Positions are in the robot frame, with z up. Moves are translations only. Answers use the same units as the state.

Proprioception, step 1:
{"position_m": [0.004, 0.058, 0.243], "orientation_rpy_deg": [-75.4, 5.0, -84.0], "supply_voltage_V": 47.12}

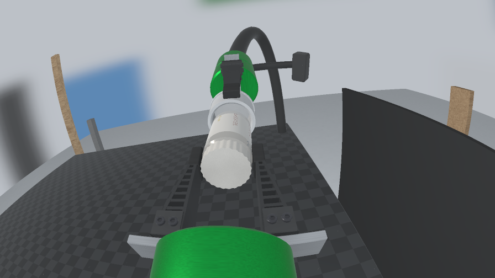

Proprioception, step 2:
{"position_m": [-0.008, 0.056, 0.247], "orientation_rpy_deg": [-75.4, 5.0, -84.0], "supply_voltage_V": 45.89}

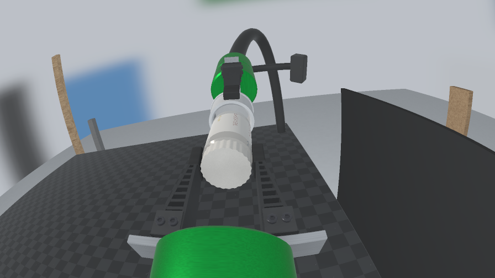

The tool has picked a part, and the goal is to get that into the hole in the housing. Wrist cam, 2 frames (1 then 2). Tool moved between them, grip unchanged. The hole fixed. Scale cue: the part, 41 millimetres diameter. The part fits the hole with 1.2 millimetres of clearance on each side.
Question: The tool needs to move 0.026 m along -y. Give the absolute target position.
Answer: [-0.008, 0.030, 0.247]

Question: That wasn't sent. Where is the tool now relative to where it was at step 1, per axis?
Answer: [-0.012, -0.002, 0.004]
